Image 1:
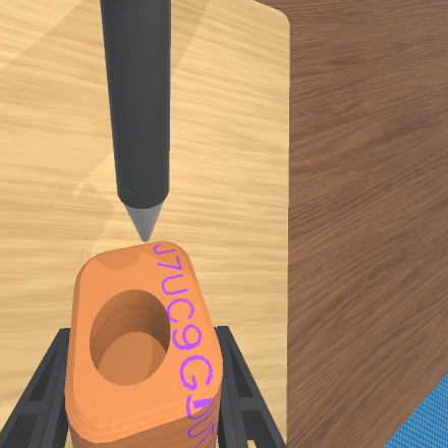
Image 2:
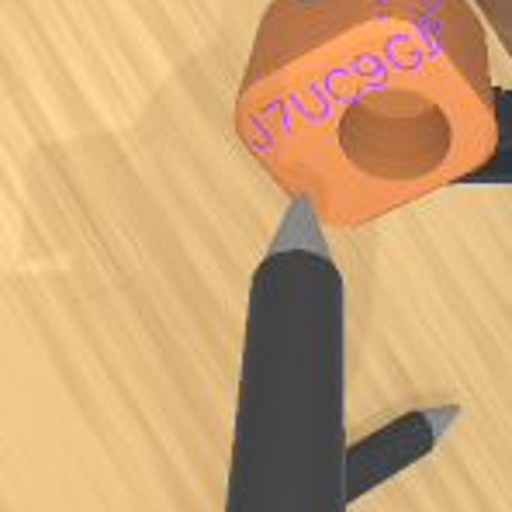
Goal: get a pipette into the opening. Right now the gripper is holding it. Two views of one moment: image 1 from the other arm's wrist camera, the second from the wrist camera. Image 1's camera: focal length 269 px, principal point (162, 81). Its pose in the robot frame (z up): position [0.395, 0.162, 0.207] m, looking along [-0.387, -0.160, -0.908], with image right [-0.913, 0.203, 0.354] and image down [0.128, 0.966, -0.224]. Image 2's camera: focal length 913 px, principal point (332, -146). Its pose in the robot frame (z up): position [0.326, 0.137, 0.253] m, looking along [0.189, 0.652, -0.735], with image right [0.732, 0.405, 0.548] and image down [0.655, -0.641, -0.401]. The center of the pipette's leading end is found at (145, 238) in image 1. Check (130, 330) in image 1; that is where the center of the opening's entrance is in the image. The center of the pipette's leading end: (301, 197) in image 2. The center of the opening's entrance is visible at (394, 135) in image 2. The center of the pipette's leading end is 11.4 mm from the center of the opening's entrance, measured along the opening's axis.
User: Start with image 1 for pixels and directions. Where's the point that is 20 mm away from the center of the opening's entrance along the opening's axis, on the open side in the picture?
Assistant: (126, 259)

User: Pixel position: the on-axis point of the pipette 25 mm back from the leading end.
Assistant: (142, 155)

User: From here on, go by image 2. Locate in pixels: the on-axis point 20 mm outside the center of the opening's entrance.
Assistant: (389, 236)

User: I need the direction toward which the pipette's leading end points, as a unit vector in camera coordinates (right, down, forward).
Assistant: [0.00, -0.33, 0.94]

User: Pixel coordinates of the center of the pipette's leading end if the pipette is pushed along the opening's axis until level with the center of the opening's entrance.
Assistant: (310, 143)

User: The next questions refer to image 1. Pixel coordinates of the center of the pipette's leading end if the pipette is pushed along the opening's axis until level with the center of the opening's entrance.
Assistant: (146, 272)

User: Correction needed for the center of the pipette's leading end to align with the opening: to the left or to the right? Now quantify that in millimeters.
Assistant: 4.3 mm left

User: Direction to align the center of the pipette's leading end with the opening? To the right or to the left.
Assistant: left

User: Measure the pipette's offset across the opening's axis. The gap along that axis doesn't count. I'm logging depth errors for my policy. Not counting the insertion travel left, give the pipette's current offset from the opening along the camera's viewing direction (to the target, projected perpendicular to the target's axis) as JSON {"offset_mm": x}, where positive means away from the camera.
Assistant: {"offset_mm": 12.2}

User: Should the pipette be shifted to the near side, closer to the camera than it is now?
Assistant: Yes

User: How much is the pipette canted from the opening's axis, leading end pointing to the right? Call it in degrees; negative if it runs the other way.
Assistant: 0

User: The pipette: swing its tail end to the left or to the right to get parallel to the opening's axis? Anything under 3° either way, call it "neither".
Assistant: neither

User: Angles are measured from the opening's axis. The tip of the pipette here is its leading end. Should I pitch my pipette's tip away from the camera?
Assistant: No.
